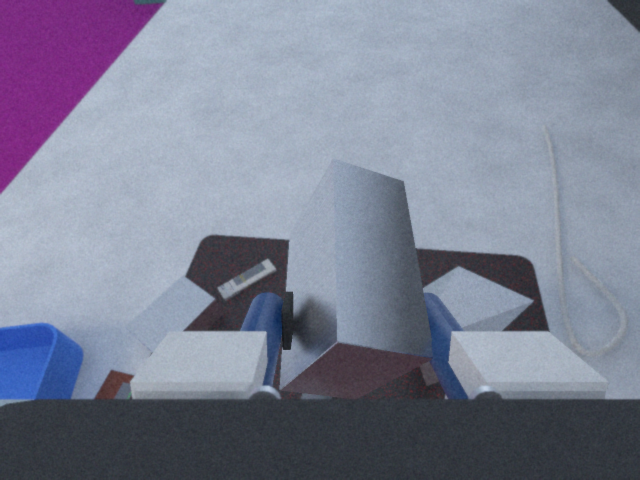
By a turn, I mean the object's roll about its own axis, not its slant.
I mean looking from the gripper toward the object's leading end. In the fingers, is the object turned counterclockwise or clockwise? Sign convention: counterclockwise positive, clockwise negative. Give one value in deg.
-22
